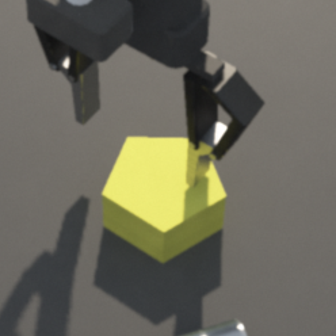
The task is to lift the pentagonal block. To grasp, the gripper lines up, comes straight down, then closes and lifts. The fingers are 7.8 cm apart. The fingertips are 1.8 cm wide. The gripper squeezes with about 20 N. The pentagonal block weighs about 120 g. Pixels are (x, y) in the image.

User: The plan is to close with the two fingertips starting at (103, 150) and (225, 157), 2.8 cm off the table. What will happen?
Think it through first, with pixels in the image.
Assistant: Way in: clear.
The fingers overlap it by 0.7 cm from their tips.
Width at the pads: 5.6 cm
Once gripped, the pads press on it about 20° from head-on.
Weight: about 120 g
Center of mass: (163, 195), 2.6 cm horizontally from the middle of where it's gripped
The pads can hold that.
Answer: It's held firmly, and lifts cleanly.
